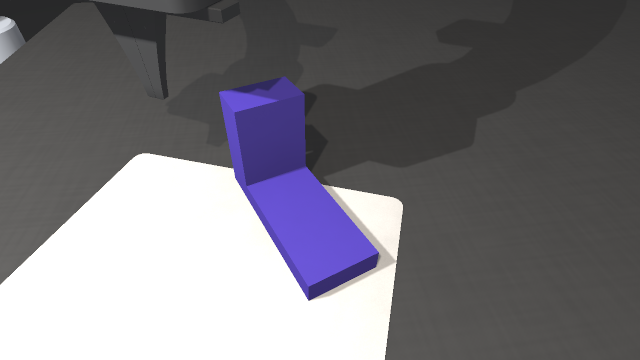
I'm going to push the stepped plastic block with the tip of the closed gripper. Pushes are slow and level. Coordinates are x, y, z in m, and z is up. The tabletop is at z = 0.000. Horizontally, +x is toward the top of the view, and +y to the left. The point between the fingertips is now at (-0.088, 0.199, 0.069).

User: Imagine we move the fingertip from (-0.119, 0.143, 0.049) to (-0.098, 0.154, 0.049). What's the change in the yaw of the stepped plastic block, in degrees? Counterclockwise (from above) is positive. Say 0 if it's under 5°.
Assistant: -10
